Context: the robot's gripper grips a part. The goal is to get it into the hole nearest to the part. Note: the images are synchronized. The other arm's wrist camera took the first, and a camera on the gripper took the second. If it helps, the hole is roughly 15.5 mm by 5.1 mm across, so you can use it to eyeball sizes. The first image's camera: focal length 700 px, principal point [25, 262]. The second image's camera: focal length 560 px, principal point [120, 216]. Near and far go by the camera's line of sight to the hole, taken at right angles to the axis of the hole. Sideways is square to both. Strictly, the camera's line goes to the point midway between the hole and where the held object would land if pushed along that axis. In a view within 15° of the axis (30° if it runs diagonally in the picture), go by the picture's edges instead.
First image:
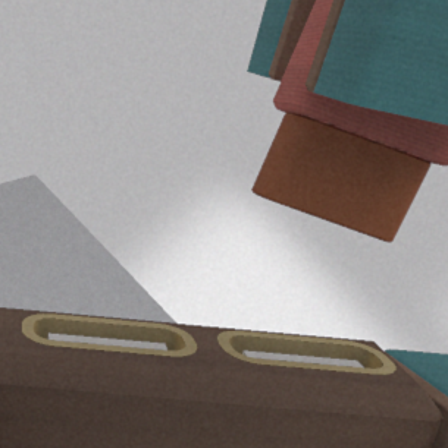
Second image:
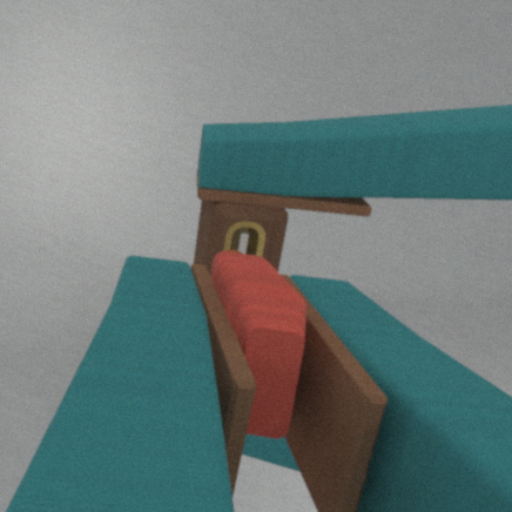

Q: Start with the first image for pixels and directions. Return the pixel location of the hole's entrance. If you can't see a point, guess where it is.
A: [304, 351]

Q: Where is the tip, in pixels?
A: [320, 217]

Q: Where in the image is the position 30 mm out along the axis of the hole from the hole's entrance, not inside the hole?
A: [385, 49]

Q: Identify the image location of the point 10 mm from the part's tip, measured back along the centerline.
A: [364, 124]

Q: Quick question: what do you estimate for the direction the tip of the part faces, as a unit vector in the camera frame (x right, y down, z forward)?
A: [-0.33, 0.91, 0.25]

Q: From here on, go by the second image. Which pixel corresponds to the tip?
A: [226, 293]

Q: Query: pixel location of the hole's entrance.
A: [241, 264]

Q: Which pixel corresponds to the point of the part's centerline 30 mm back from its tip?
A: [256, 358]

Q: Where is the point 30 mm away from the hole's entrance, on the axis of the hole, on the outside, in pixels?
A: [281, 355]

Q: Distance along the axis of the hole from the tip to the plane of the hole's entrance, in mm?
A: 13.0 mm

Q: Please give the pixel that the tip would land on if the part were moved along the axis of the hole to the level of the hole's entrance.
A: [215, 260]

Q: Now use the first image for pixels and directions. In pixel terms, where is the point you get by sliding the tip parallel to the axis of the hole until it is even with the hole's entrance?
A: [291, 330]

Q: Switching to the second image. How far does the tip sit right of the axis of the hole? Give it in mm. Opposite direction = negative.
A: -4.3

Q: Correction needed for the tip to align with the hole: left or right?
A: right

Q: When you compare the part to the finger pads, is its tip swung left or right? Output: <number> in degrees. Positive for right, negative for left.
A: 5

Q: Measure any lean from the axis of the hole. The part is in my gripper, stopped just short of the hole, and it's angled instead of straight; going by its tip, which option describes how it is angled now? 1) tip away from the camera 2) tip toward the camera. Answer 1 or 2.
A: 1

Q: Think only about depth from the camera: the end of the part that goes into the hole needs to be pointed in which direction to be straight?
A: Toward the camera

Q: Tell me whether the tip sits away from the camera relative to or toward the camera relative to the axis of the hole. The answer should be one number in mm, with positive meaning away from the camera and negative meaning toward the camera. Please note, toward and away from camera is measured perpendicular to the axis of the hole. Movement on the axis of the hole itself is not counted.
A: -2.7

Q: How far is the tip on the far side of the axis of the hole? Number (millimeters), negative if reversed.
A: -2.7

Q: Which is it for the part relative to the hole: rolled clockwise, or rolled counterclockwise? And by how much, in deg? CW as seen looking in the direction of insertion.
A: clockwise, 3 degrees

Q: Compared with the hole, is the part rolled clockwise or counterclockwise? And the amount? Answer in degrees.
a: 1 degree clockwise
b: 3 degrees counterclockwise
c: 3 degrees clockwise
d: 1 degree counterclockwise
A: c

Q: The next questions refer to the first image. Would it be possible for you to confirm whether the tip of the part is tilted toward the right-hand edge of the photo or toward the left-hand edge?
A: It is tilted toward the left-hand edge.

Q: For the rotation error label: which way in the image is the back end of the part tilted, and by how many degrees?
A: Right, 10°
